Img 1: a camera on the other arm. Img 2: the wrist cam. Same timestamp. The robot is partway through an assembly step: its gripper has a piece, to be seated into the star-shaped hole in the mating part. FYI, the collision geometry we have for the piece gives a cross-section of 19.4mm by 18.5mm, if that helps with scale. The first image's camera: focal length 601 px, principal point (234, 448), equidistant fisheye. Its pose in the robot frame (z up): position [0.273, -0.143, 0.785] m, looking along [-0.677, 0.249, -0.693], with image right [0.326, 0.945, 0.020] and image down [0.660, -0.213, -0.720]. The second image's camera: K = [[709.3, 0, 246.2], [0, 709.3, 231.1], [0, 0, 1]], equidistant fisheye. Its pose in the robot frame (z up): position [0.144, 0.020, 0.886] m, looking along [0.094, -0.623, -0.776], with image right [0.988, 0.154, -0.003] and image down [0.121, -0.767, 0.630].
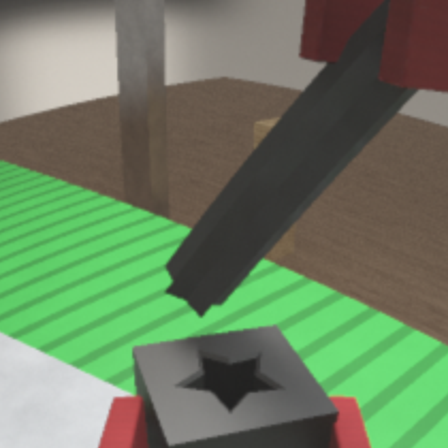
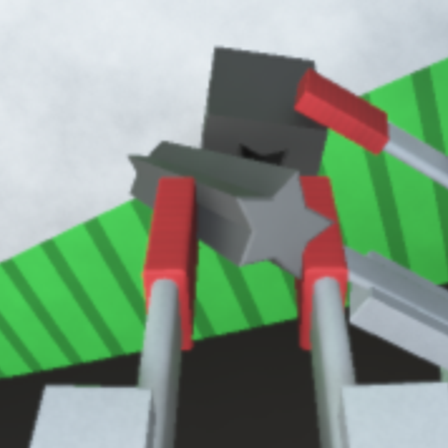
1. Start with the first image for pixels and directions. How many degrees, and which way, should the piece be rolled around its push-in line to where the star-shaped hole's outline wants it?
24.2° clockwise.
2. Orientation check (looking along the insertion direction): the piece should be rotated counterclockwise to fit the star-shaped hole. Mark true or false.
False
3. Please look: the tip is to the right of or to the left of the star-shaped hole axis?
left
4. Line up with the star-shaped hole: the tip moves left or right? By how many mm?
10.4 mm right
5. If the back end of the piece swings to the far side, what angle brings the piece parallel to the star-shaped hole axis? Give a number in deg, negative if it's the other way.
7.4
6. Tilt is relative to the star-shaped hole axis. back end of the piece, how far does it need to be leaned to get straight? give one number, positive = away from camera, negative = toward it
+7.4°
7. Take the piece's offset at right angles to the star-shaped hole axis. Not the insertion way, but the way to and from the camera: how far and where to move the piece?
31.2 mm closer to the camera
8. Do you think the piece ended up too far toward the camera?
No
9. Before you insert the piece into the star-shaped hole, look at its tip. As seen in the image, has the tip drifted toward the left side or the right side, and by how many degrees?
The left side, 32.4 degrees
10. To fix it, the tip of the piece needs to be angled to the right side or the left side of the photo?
It needs to be angled to the right side.
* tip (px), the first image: (189, 292)
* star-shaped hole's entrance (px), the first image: (229, 376)
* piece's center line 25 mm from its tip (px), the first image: (243, 225)
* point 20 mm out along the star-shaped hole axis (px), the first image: (233, 301)
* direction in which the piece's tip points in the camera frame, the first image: [-0.57, 0.52, 0.63]
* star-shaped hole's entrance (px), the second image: (258, 175)
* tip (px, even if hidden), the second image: (153, 172)
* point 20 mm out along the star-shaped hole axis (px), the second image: (259, 212)
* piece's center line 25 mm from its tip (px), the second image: (173, 180)
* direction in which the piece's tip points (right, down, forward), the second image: [-0.34, -0.17, 0.93]
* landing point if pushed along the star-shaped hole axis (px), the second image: (155, 163)
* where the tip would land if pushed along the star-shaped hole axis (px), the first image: (189, 308)
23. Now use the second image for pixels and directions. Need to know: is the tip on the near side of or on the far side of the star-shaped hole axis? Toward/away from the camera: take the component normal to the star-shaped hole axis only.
near side
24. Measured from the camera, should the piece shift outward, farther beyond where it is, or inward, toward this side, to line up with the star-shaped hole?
Outward
